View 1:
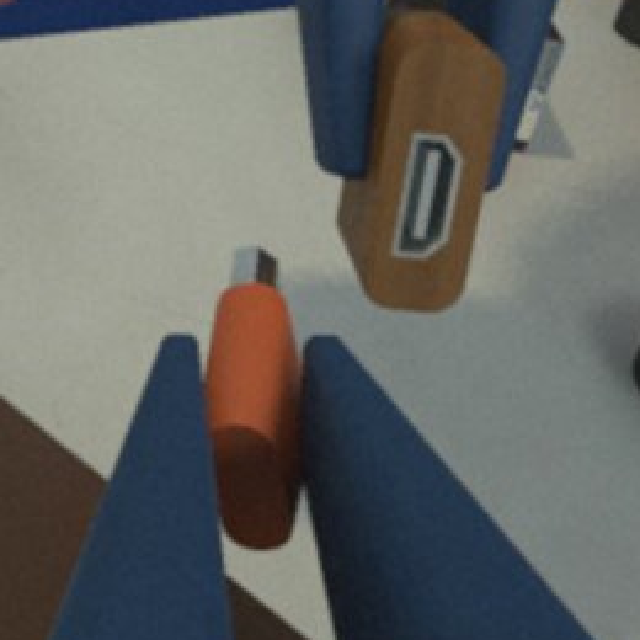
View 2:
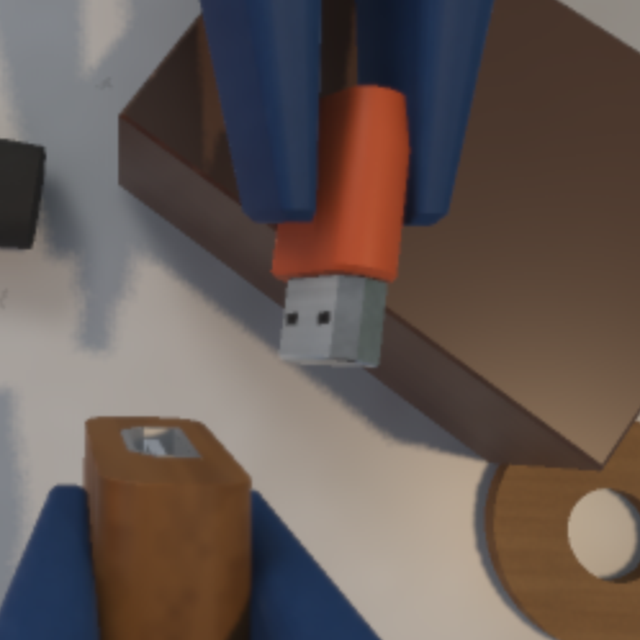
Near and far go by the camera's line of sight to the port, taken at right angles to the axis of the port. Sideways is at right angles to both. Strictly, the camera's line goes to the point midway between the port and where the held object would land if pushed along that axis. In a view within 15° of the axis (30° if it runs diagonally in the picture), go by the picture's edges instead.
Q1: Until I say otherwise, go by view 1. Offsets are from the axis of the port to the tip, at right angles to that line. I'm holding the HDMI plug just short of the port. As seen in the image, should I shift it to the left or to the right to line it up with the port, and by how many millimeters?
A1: To the right, 22 mm

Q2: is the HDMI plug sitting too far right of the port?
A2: no

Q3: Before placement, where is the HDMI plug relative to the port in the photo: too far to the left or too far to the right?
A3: It's too far to the left.

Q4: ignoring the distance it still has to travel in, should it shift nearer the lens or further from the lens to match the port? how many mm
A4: nearer the lens, 1 mm

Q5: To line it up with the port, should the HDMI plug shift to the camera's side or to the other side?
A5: the camera's side

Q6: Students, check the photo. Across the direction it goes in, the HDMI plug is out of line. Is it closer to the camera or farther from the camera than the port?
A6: Farther

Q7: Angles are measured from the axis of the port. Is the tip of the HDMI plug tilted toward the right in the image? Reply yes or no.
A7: yes

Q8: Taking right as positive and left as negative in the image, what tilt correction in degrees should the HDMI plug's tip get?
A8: -12°

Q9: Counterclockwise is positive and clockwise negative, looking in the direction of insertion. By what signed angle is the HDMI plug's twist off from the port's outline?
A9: +19°

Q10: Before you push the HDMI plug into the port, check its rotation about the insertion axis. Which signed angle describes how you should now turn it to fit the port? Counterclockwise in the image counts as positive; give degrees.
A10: -19°

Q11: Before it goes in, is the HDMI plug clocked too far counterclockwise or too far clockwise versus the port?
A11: counterclockwise

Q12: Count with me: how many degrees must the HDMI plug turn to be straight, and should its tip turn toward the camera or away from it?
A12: 3 degrees, away from the camera.

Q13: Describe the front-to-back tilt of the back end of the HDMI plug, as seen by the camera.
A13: Leaning away from the camera

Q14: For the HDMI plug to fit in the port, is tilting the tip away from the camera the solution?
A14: Yes
